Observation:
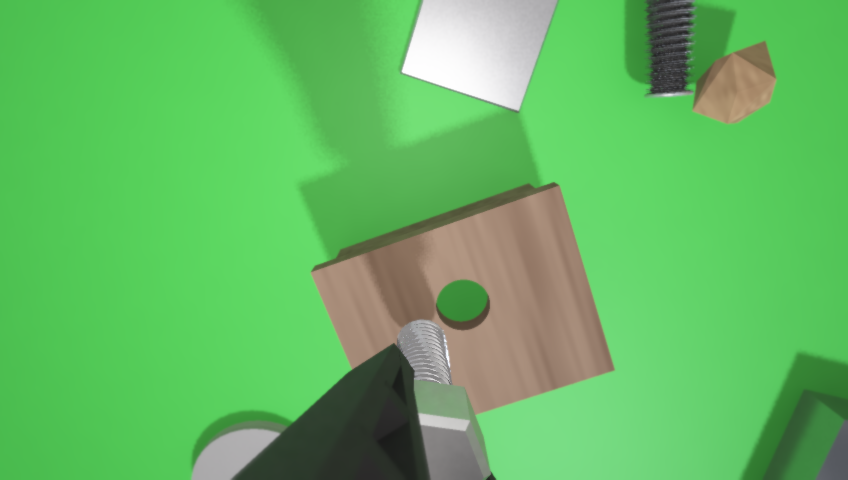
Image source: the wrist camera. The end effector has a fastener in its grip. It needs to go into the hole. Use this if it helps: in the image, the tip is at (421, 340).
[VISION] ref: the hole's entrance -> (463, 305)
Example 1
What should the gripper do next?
Swing the fastener's rear end 2° closer to the camera, pivoting on its tip. Move the fastener 1.1 cm right and 0.5 cm closer to the camera. Then push it straight in.
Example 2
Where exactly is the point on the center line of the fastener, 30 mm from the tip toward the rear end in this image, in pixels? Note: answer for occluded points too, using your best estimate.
(424, 413)
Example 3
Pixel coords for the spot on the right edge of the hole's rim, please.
(490, 302)
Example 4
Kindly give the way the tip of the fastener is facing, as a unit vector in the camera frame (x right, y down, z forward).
[-0.02, -0.28, 0.96]
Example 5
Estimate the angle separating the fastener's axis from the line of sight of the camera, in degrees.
27°
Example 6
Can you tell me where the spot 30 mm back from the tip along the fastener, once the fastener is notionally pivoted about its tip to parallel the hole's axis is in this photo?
(421, 408)
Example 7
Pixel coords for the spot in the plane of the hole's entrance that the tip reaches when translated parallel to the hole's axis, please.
(421, 328)
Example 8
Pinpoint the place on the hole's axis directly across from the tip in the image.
(465, 316)
